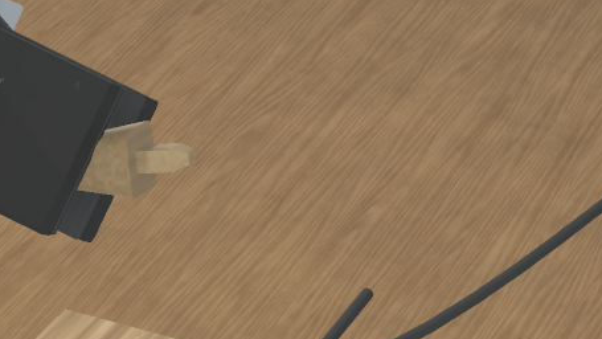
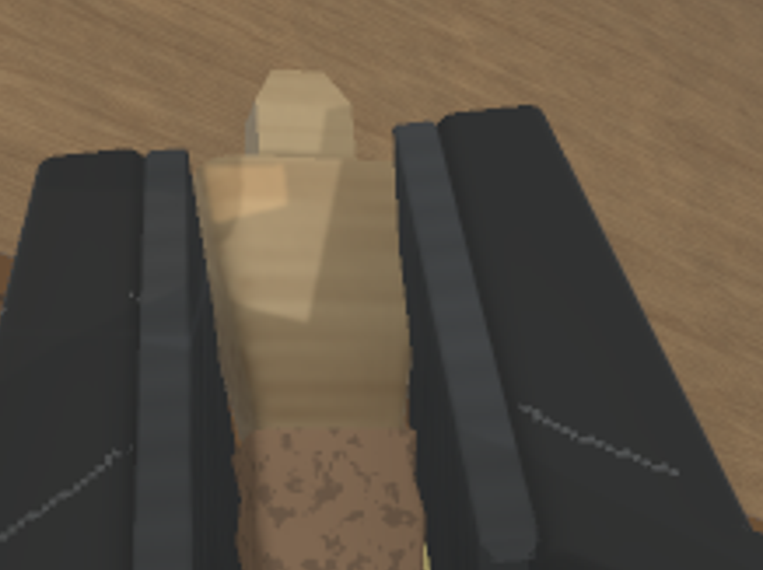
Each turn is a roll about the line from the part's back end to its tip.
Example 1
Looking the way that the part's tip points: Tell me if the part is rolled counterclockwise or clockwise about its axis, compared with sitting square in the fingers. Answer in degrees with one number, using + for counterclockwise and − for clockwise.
-16
